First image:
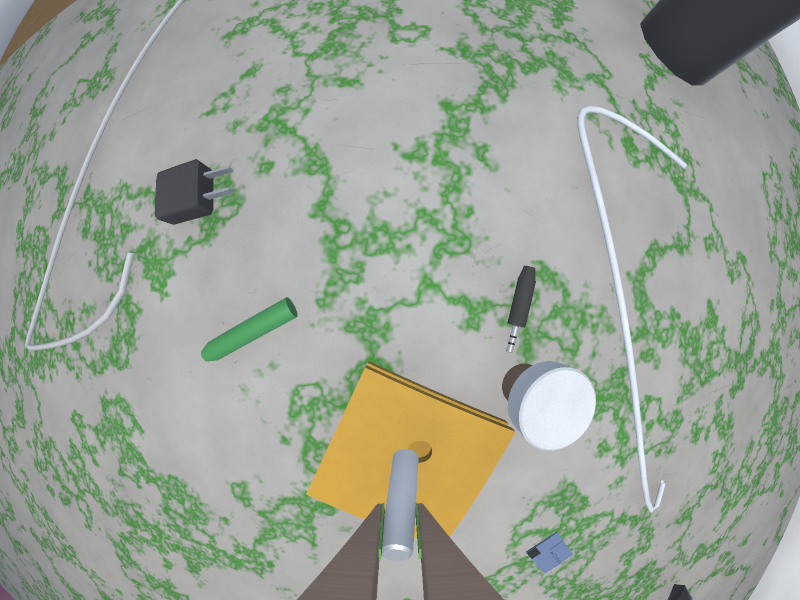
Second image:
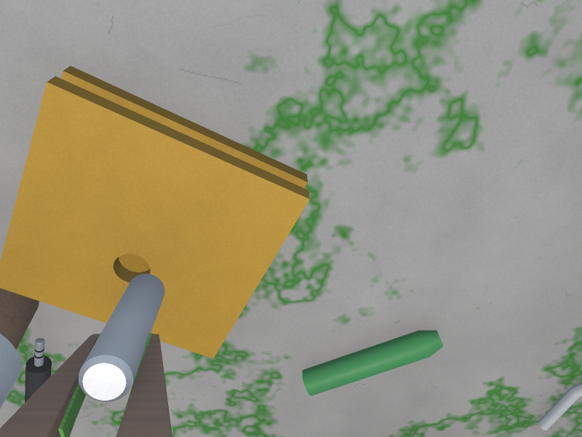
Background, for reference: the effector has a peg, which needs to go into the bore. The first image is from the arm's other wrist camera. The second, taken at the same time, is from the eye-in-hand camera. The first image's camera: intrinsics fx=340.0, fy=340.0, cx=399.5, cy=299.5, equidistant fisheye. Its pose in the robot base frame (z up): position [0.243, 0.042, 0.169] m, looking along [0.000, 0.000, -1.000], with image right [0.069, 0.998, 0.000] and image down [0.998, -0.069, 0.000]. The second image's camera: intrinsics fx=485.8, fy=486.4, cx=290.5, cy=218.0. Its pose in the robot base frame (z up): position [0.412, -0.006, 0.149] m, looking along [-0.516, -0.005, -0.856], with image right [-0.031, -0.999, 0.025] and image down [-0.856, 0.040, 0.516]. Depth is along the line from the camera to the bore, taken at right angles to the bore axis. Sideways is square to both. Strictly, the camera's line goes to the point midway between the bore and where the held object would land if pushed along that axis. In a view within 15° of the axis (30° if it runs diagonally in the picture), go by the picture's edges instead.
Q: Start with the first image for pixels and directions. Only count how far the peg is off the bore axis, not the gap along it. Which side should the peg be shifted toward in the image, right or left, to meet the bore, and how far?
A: Right, 6.5 mm
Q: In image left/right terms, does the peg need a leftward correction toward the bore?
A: No
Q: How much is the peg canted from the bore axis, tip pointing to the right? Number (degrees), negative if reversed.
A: 6
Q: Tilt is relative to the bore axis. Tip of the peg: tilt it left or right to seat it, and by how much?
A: Left by 6°
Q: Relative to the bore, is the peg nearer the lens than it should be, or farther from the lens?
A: Nearer
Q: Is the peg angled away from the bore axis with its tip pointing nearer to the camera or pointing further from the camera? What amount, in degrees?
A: nearer, 17°
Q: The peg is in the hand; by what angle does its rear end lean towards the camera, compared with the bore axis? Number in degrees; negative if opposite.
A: -17
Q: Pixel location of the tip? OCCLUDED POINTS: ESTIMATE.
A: (405, 456)
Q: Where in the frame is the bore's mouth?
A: (419, 451)
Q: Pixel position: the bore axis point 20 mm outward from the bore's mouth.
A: (422, 471)
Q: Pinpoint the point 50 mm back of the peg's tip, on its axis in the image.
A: (396, 548)
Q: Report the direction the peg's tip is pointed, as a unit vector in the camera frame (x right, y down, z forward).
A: [0.08, -0.30, 0.95]
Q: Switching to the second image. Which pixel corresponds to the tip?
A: (147, 289)
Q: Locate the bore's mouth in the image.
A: (131, 268)
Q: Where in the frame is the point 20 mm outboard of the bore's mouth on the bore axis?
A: (114, 309)
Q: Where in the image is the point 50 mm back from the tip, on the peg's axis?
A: (107, 374)
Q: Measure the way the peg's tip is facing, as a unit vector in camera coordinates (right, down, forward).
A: [-0.11, -0.24, 0.96]
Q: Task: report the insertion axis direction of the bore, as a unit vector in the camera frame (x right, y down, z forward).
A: [-0.02, -0.52, 0.86]
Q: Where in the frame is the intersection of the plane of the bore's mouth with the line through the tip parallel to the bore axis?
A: (152, 273)
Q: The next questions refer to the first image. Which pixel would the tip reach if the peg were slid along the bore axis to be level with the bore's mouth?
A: (405, 448)
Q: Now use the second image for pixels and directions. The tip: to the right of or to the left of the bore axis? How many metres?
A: right, 0.0069 m
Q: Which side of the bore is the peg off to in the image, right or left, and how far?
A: Right, 6.9 mm
